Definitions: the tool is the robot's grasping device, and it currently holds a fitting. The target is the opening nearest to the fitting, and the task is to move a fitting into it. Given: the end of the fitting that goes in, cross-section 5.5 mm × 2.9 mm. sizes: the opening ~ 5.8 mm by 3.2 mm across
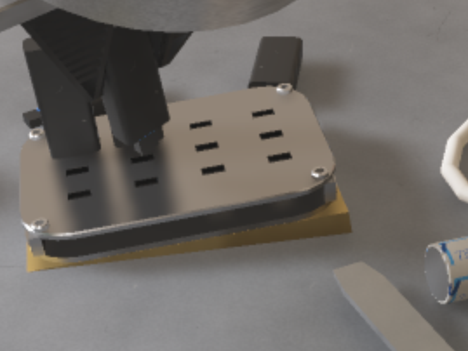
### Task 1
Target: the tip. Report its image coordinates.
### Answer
x=147, y=147
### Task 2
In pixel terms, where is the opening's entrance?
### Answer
x=146, y=182
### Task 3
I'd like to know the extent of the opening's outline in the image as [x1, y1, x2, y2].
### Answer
[134, 176, 158, 187]
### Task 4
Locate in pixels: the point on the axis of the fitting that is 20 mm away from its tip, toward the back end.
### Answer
x=130, y=83
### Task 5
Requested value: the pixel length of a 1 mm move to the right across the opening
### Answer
3.9
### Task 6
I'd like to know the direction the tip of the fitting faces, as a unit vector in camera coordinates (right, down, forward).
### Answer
[0.16, 0.63, 0.76]
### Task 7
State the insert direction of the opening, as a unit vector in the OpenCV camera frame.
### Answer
[0.13, 0.75, 0.65]
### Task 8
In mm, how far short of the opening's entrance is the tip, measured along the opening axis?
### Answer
9.3 mm
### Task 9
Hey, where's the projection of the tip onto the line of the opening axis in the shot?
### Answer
x=140, y=151
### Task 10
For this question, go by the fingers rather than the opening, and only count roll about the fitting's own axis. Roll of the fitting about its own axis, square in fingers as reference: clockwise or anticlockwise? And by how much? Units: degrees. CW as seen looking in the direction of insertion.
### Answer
Can't tell exactly from this view: probably between 27° clockwise and 9° anticlockwise. I'd look again from closer, or from another side.
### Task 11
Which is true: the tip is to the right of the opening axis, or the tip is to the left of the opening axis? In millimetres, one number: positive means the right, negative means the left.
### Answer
1.9
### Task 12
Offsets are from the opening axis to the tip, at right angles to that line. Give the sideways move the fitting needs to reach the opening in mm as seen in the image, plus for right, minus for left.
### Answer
-1.9 mm
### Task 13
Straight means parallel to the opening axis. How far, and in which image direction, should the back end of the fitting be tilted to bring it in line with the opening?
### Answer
4° to the right
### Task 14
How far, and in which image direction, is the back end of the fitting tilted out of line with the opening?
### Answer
4° to the left
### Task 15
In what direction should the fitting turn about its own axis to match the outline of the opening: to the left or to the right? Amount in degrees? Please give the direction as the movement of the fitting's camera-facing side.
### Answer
Can't tell exactly from this view: somewhere between 36° left and 0°. I'd look again from closer, or from another side.
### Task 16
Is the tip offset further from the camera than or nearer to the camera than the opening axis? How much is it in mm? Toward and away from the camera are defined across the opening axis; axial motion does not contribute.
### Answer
1.0 mm further
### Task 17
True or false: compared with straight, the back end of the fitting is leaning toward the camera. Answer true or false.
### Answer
true
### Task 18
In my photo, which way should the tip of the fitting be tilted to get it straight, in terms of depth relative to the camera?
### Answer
Toward the camera
